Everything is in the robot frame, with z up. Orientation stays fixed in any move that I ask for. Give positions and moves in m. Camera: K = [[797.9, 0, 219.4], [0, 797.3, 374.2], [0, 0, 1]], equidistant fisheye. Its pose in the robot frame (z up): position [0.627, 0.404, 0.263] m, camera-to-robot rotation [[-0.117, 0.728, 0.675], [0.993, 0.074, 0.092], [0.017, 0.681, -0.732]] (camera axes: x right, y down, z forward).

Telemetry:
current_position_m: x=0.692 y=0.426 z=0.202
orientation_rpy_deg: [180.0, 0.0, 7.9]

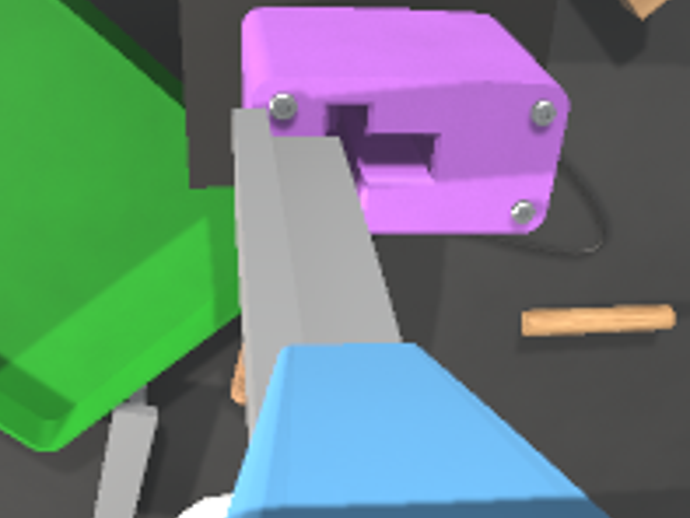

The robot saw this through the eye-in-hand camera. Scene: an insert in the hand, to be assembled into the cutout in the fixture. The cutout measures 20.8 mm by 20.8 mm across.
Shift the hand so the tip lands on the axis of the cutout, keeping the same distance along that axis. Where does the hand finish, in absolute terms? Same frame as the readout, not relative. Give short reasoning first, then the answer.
Now at x=0.692 y=0.426 z=0.202
Move by x=-0.002 y=0.018 z=0.000
x: 0.692 - 0.002 = 0.690
y: 0.426 + 0.018 = 0.444
z: 0.202 + 0.000 = 0.202
Answer: x=0.690 y=0.444 z=0.202
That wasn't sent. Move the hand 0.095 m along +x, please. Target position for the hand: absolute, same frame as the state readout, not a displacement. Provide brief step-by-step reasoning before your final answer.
Now at x=0.692 y=0.426 z=0.202
Move by x=0.095 y=0.000 z=0.000
x: 0.692 + 0.095 = 0.787
y: 0.426 + 0.000 = 0.426
z: 0.202 + 0.000 = 0.202
Answer: x=0.787 y=0.426 z=0.202
